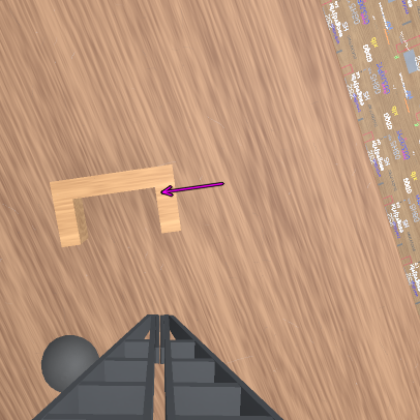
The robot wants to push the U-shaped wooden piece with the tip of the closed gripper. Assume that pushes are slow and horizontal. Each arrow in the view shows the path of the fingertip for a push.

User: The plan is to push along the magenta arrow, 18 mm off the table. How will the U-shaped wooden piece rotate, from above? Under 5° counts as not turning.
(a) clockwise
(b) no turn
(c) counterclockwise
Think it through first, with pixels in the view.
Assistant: The push goes from [222, 183] to [162, 192].
In the view, it goes mostly left.
The center of mass is at [116, 196].
The push's line passes through the center of mass.
Pushing left, through the center of mass, slides it with almost no turn.
Answer: b
